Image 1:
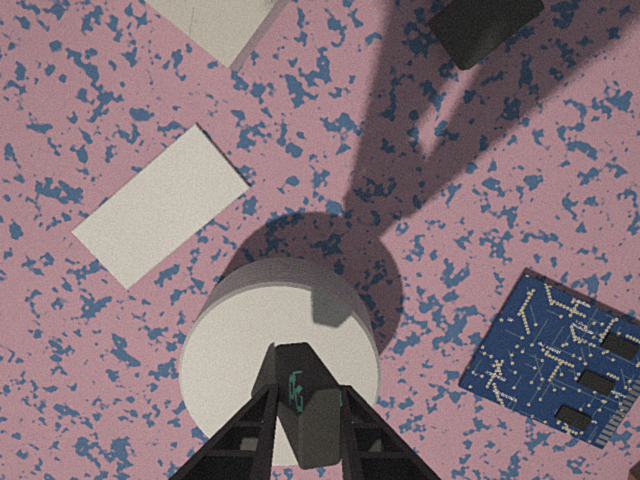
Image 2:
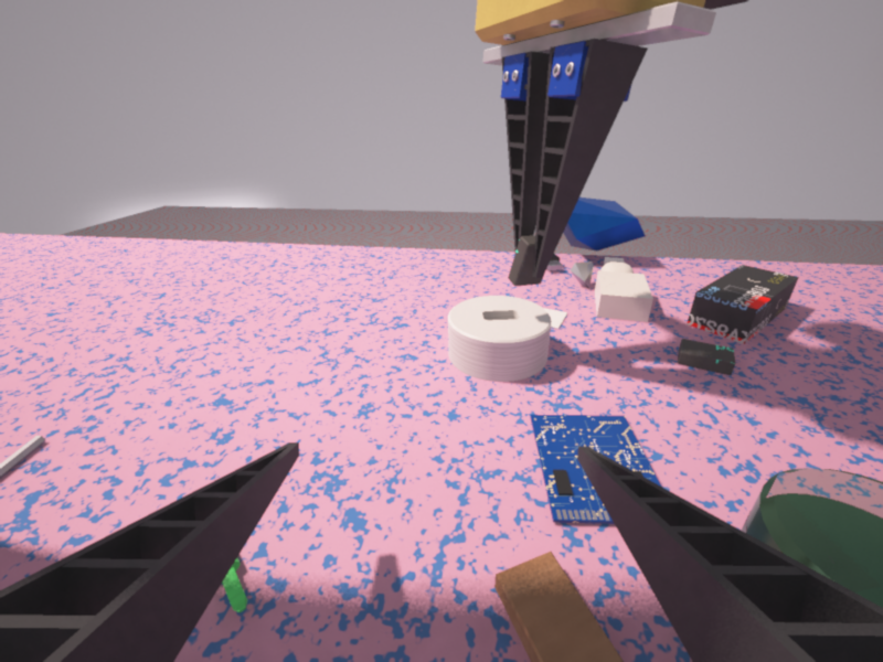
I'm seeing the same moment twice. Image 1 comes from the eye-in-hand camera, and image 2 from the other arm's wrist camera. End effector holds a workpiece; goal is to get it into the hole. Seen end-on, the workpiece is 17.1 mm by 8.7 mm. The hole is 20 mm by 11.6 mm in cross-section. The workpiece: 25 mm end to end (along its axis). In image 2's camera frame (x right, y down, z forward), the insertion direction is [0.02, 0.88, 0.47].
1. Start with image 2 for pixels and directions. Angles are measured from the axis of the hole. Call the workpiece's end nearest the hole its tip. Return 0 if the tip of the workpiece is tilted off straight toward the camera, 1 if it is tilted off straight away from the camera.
1
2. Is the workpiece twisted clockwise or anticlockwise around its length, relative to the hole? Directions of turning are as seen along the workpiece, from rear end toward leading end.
Anticlockwise
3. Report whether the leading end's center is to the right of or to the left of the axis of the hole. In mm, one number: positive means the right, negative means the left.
11
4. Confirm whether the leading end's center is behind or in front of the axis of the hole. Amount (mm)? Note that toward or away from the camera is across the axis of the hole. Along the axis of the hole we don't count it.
Behind, 2 mm
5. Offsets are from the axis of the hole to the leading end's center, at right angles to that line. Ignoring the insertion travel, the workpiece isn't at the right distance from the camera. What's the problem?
It's too far from the camera.
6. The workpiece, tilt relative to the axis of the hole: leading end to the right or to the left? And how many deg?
Left, 12.3 degrees
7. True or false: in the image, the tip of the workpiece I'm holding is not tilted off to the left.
False
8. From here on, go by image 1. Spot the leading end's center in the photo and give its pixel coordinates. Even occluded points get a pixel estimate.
(291, 376)
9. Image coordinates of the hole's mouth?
(279, 376)
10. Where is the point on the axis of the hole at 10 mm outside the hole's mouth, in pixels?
(276, 395)
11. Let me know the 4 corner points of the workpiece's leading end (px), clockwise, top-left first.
(276, 346), (307, 343), (307, 406), (276, 409)
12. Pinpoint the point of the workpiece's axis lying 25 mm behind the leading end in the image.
(321, 428)
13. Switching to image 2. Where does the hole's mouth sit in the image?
(500, 315)
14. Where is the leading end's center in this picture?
(524, 281)
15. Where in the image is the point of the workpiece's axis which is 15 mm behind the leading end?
(532, 257)
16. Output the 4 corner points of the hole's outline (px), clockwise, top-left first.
(481, 311), (516, 310), (520, 319), (484, 320)
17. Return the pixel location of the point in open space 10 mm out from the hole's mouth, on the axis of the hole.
(501, 298)
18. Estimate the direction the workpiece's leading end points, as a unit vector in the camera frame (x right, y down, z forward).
[-0.16, 0.75, 0.65]
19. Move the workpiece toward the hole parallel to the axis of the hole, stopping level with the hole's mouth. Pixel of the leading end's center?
(521, 314)
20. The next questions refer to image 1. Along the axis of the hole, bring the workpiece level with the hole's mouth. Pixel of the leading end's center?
(295, 340)
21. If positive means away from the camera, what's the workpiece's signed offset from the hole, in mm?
-11 mm
